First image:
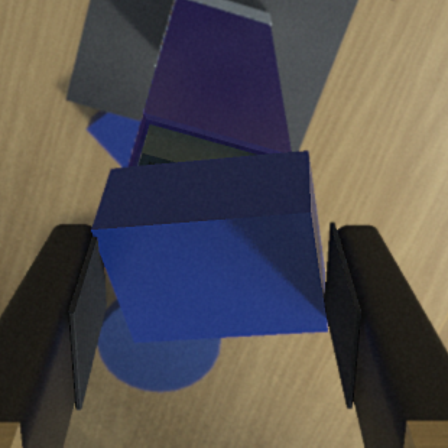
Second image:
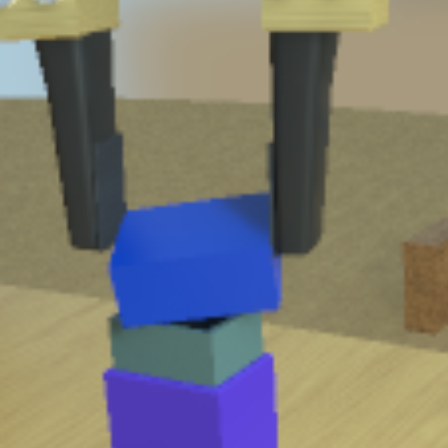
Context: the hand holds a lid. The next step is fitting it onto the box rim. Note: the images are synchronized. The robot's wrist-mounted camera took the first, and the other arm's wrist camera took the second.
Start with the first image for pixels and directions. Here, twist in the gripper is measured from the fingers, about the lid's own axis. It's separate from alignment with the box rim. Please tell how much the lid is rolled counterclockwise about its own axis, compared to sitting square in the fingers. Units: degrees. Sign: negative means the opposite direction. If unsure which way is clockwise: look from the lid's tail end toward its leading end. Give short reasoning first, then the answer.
Across its leading end, its midline runs from [130, 225] to [317, 210]
Square in the fingers, that would run from [127, 212] to [317, 223]
So it's rolled about 11° counterclockwise
Answer: 11

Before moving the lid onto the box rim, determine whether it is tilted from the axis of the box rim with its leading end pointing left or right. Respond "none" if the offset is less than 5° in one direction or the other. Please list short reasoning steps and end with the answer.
Leading end at [222, 217]
10 mm back along its center line: [216, 271]
If it were straight, that would be at [221, 259]
The difference has a component of 4.0 px left
At about 7.72 px/mm, that's 4.0 / 7.72 = 0.5 mm
Its tail end leans asin(0.5 / 10) = 3° that way, so its leading end points right
Answer: none

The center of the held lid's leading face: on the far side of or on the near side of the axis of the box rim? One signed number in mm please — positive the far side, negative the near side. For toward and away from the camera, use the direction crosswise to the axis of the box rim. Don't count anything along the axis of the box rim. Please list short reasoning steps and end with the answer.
The first image: leading end at [222, 217], box rim at [198, 219]
The second image: leading end at [205, 288], box rim at [184, 310]
Let g be the gap along the axis, d the offset away from the first image's camera, and s the offset to the right in the first image
s ≈ 3.3 mm
In the first image it looks -0.5 mm out along the axis: 0.54 g + 0.84 d - 0.02 s = -0.5
In the second image it looks 3.6 mm out along the axis: 0.94 g - 0.31 d - 0.12 s = 3.6
Solving: g = 3.4 mm, d = -2.7 mm
Answer: -2.7

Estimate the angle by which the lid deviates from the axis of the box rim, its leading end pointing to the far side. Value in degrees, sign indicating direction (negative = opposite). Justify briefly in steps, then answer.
Leading end at [222, 217]
10 mm back along its center line: [216, 271]
If it were straight, that would be at [221, 259]
The difference has a component of 12.9 px to the far side
At about 6.41 px/mm, that's 12.9 / 6.41 = 2.0 mm
Its tail end leans asin(2.0 / 10) = 12° that way, so its leading end points to the near side
Answer: -12

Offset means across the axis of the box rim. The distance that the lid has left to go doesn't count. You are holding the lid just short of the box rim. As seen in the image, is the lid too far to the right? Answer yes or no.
Yes

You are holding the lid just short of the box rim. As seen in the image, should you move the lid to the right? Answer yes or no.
No

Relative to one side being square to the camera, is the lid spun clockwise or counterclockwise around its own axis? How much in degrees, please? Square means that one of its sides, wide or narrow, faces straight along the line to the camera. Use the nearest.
Counterclockwise, 15°

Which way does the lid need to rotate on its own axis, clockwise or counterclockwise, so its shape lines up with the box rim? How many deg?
Clockwise, 27°

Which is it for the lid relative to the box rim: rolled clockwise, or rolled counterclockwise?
Counterclockwise

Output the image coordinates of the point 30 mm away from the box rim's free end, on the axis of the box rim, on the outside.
[186, 369]

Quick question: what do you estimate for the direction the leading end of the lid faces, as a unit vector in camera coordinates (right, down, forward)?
[0.06, -0.57, 0.82]

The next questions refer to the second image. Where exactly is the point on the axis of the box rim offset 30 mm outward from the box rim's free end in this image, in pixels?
[170, 143]

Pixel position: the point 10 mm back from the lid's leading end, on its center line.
[195, 238]

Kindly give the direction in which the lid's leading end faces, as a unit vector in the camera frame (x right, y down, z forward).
[0.18, 0.78, 0.60]

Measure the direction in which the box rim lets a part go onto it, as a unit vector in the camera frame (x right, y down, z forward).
[0.07, 0.89, 0.46]

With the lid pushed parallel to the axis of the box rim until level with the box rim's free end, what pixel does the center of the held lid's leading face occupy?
[207, 306]

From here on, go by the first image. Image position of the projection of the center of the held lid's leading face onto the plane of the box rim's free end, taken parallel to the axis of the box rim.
[222, 205]

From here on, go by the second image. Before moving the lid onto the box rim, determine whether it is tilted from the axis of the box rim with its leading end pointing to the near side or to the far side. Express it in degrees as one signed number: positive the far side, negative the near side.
10

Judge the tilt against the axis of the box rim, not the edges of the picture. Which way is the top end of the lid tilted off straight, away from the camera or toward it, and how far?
Toward the camera, 10 degrees
